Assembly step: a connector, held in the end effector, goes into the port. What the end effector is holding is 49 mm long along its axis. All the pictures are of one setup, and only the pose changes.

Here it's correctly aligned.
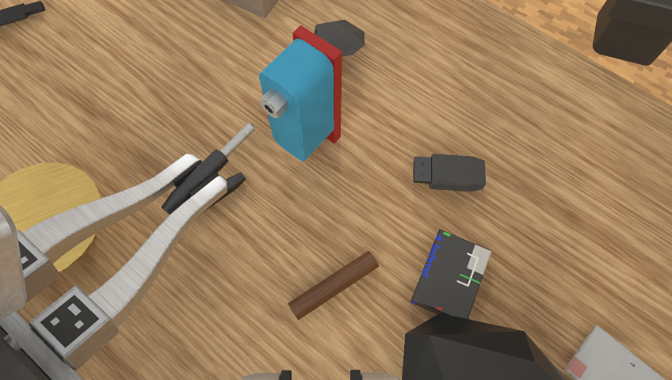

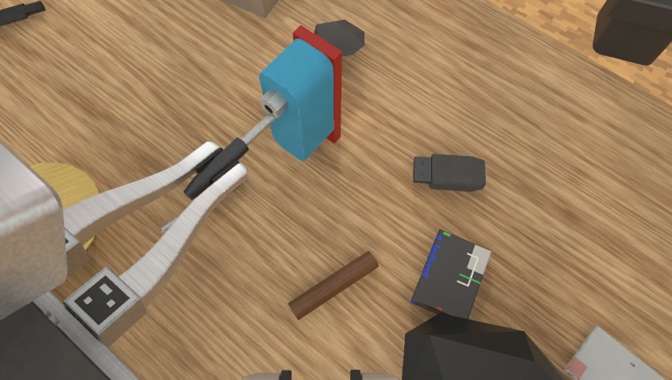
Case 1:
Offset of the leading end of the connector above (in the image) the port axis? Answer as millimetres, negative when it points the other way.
-3

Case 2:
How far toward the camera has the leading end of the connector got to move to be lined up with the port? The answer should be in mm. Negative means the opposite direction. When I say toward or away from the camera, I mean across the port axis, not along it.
2

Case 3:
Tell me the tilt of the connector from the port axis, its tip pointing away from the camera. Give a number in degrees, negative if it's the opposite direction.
-1

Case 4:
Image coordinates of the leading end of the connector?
(272, 115)

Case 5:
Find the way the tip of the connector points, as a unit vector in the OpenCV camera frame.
[0.65, -0.70, 0.30]
